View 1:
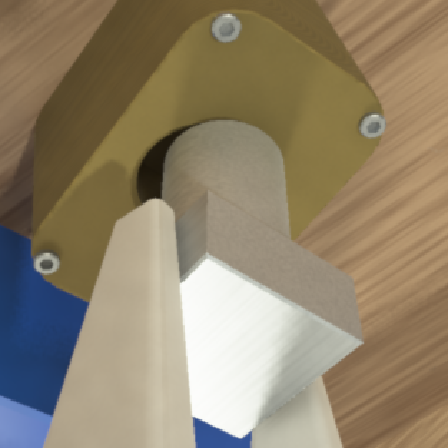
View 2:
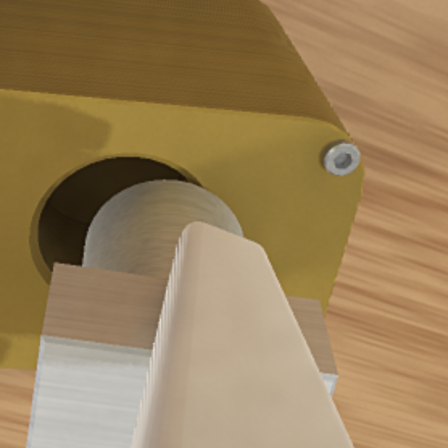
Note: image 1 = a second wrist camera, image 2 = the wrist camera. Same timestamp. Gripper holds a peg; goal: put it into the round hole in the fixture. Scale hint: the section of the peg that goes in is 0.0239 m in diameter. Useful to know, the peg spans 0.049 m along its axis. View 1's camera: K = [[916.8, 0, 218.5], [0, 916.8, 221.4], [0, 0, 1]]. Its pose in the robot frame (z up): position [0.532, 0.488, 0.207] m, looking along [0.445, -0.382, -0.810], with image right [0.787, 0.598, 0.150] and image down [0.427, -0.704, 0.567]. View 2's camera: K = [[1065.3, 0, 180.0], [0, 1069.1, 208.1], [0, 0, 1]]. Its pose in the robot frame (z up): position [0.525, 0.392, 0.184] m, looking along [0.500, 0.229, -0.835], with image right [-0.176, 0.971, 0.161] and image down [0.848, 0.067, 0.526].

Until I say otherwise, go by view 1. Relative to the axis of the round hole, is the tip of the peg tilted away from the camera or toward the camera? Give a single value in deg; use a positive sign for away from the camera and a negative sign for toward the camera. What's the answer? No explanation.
-3
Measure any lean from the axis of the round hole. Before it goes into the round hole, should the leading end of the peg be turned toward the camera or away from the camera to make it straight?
away
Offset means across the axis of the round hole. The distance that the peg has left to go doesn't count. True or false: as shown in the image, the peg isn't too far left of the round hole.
True
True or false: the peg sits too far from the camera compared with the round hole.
False
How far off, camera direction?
3.1 mm too close to the camera.
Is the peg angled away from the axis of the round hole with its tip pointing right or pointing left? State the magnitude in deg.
Right, 9 degrees
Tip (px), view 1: (224, 170)
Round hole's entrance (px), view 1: (199, 184)
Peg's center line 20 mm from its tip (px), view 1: (224, 235)
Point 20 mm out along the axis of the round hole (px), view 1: (214, 241)
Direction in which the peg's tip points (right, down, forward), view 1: [0.00, -0.64, 0.77]
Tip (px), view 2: (165, 252)
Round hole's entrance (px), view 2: (123, 235)
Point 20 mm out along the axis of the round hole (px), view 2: (141, 317)
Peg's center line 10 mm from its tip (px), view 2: (165, 287)
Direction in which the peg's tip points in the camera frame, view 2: [-0.02, -0.45, 0.89]
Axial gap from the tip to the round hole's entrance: 2.2 mm
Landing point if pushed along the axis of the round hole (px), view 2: (163, 244)
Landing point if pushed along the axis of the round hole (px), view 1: (222, 164)
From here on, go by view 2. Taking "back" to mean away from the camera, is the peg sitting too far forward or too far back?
too far back
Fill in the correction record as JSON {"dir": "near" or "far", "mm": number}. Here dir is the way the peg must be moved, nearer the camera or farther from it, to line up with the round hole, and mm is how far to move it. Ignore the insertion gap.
{"dir": "near", "mm": 3.2}
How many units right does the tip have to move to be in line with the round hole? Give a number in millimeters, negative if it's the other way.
-5.4
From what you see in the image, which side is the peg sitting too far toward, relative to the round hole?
The right
